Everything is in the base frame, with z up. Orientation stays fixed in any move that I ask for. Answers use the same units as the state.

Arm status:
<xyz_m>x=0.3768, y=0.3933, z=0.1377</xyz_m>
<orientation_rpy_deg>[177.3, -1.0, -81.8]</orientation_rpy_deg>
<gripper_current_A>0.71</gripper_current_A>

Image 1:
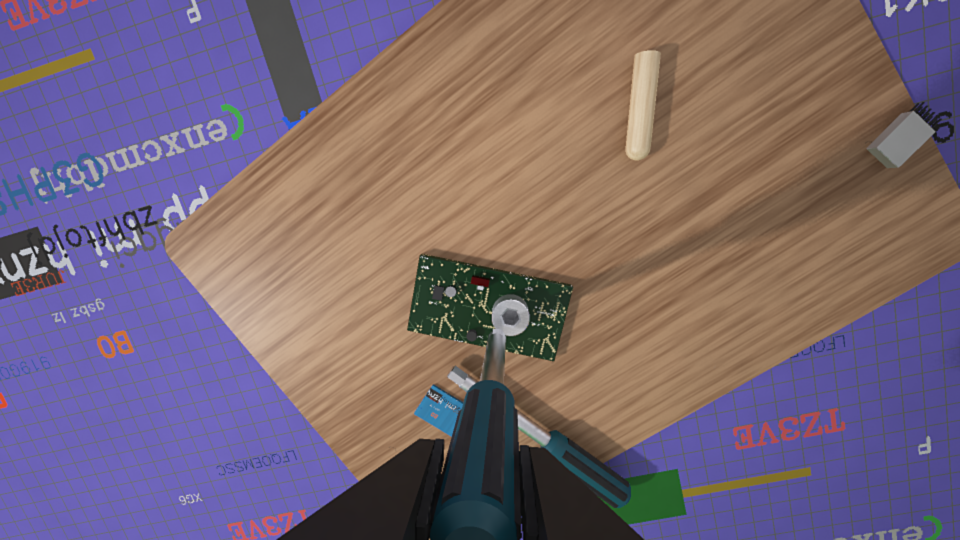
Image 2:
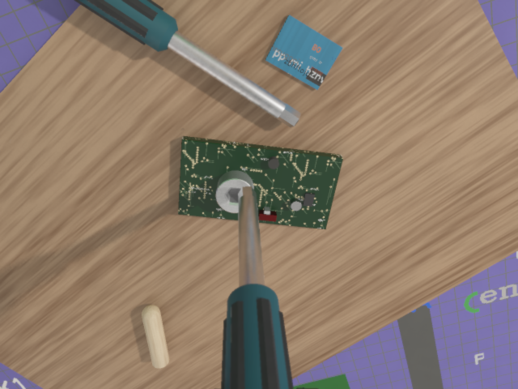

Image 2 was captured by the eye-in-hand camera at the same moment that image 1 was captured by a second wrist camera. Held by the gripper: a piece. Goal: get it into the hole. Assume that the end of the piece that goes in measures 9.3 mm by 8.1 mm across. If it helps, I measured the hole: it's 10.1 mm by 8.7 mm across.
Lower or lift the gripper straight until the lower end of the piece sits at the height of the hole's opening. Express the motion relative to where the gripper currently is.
x=0.0000, y=0.0000, z=-0.0105
